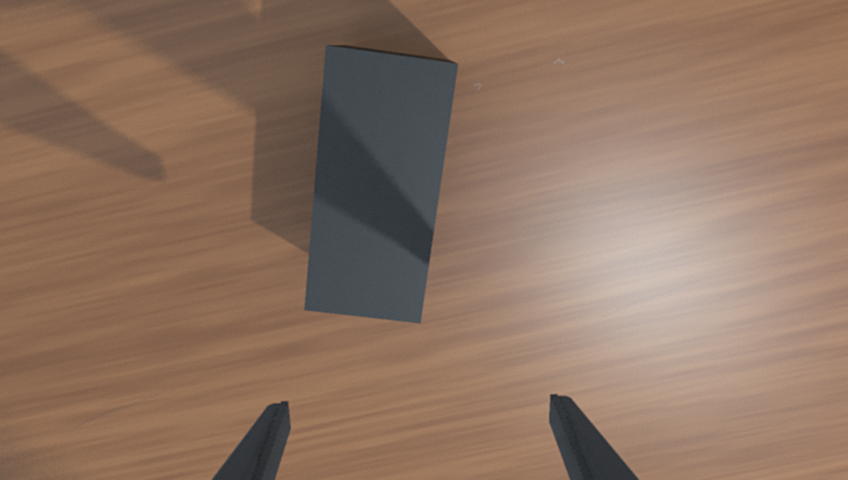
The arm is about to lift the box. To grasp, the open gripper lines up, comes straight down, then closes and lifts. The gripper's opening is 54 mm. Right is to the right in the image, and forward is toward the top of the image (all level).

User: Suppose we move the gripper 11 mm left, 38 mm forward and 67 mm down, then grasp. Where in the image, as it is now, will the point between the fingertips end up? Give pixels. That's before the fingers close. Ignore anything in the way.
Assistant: [380, 167]

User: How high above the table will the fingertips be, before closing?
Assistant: 17 mm

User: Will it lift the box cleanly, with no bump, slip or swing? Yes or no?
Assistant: Yes

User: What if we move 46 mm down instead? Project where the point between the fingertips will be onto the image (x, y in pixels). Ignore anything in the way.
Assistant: [417, 317]

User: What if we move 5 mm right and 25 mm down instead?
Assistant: [440, 352]

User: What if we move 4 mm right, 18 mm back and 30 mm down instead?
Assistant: [433, 403]

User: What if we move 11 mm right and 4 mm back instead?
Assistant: [470, 425]
